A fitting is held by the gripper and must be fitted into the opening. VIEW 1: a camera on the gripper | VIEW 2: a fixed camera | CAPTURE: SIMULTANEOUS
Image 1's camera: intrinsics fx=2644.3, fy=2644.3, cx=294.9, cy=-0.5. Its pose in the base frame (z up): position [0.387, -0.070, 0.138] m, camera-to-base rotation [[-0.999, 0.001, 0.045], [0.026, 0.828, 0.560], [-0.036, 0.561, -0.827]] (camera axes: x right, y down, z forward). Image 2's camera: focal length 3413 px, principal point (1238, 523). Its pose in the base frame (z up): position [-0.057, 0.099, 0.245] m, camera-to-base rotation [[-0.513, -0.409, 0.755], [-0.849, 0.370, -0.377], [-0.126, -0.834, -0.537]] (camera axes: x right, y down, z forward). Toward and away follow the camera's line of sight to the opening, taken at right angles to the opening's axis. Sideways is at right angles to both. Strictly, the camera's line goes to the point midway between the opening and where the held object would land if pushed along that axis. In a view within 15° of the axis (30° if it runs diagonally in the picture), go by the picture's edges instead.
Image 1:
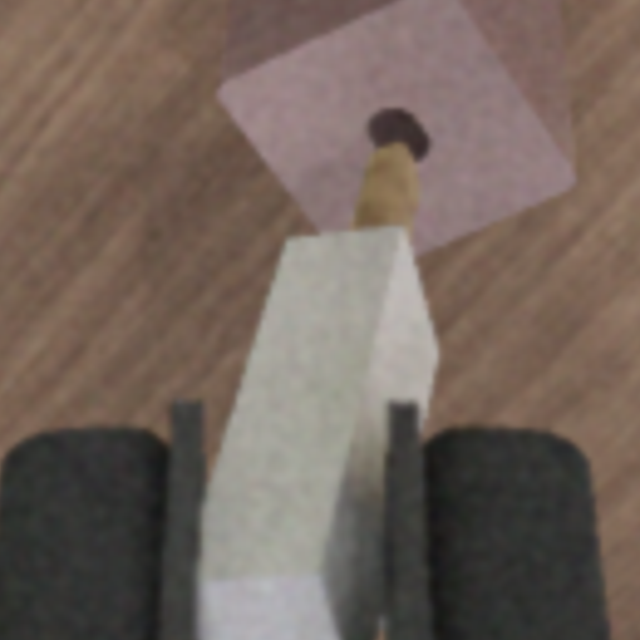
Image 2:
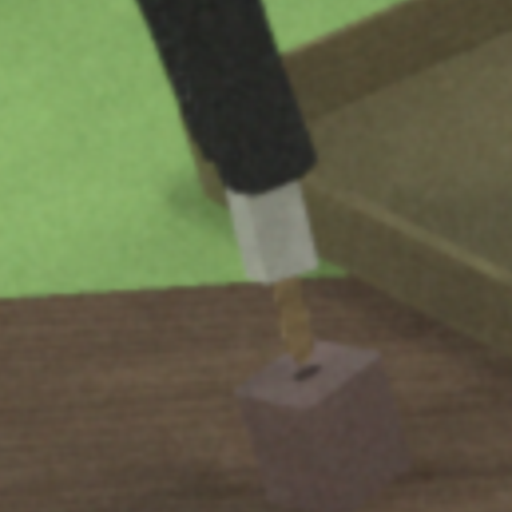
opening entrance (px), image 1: (398, 136)
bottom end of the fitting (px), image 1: (399, 157)
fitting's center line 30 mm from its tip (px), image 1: (310, 498)
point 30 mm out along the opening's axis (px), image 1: (396, 520)
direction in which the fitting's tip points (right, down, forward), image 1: [0.17, -0.48, 0.86]
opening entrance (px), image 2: (307, 372)
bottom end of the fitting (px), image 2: (303, 362)
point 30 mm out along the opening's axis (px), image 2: (248, 186)
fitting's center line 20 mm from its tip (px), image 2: (272, 229)
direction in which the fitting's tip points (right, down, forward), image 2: [0.11, 0.91, 0.39]
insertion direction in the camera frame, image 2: [0.13, 0.83, 0.54]
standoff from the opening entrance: 2 mm
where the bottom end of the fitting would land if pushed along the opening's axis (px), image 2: (307, 373)
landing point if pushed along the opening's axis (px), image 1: (399, 137)

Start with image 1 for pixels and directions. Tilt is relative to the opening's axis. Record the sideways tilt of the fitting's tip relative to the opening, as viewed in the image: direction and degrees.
Right, 8°

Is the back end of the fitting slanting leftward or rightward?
It slants leftward.

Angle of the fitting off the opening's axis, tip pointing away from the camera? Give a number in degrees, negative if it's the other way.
5

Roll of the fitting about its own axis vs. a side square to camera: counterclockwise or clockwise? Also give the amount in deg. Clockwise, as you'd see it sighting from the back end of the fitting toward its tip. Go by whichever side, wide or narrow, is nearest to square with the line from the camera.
counterclockwise, 26°

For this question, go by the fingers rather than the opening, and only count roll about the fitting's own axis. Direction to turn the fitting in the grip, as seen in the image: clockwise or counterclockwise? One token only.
clockwise

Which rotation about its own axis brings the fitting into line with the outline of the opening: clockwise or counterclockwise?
counterclockwise

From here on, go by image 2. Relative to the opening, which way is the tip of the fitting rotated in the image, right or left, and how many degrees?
Left, 4 degrees
